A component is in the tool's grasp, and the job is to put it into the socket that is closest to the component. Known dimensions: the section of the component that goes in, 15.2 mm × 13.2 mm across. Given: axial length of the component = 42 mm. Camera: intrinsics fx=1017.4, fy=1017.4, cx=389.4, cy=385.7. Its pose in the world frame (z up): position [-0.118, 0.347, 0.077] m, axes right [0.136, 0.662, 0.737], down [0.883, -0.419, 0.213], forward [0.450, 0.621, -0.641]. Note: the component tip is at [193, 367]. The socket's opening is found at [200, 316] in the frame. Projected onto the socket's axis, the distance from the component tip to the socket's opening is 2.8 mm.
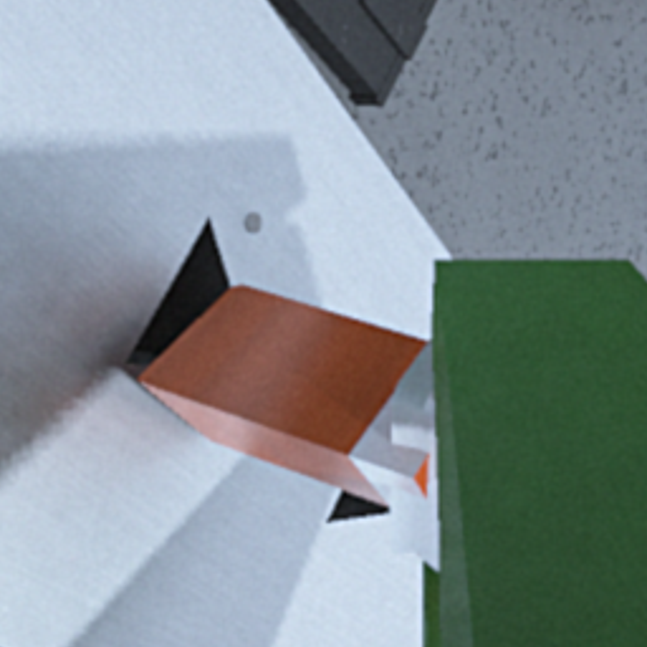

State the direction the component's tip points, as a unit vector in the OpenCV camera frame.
[-0.90, -0.29, 0.32]
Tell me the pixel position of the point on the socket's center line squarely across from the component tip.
[220, 319]
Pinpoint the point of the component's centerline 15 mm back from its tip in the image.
[343, 418]
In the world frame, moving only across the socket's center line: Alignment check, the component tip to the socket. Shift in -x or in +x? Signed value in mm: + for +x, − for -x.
-3
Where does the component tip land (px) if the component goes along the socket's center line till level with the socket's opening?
[172, 364]
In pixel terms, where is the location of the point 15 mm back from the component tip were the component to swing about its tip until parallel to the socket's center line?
[319, 387]
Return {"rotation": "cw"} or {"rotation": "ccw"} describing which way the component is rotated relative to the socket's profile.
{"rotation": "cw"}
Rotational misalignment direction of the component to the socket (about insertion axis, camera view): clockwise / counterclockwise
clockwise
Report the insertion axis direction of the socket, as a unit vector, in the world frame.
[0.06, -0.09, -0.99]
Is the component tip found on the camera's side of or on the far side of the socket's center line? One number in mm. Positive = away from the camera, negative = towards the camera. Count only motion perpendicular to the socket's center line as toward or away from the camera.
-2
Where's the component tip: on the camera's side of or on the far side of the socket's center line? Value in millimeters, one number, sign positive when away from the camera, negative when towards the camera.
-2
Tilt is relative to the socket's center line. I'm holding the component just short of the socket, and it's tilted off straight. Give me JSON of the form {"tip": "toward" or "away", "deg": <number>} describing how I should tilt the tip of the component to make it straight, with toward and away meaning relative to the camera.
{"tip": "away", "deg": 18}
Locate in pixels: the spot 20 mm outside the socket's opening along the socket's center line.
[368, 335]
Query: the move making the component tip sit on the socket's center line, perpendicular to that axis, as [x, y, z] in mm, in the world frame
[-2.7, 4.4, -0.6]
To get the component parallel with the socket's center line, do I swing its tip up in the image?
No
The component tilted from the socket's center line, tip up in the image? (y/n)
Yes
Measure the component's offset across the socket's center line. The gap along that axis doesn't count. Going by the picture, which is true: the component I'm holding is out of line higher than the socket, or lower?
lower
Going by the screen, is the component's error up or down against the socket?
The error is down on the screen.
